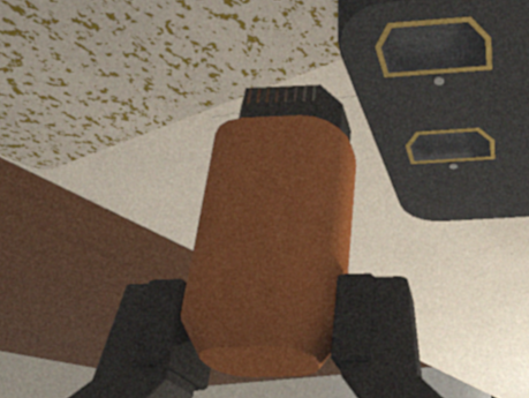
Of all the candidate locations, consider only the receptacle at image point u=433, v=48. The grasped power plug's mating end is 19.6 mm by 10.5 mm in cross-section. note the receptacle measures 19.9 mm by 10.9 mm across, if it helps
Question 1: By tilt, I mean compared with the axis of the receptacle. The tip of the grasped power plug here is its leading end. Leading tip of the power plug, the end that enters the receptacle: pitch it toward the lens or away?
Toward the lens
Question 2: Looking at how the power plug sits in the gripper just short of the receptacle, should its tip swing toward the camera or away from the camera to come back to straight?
Its tip should swing 11° toward the camera.
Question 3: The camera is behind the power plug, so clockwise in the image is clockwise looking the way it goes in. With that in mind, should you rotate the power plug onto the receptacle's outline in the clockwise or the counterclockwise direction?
Rotate it in the counterclockwise direction.
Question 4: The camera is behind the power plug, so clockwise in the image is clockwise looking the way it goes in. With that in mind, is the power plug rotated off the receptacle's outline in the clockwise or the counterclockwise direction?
It's rotated off in the clockwise direction.
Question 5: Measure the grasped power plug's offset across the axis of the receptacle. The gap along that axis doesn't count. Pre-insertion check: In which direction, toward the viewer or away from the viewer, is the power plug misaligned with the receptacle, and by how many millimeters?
Away from the viewer, 6.6 mm
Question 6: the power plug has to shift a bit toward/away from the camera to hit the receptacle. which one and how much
toward, 6.6 mm
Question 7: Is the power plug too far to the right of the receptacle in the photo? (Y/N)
N
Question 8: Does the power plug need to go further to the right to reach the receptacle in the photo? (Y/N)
Y
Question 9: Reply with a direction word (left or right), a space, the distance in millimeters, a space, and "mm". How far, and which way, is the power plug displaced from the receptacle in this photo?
left 26.1 mm
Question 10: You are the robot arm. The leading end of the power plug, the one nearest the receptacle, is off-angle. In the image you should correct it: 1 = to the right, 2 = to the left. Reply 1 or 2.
2
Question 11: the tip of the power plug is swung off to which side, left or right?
right
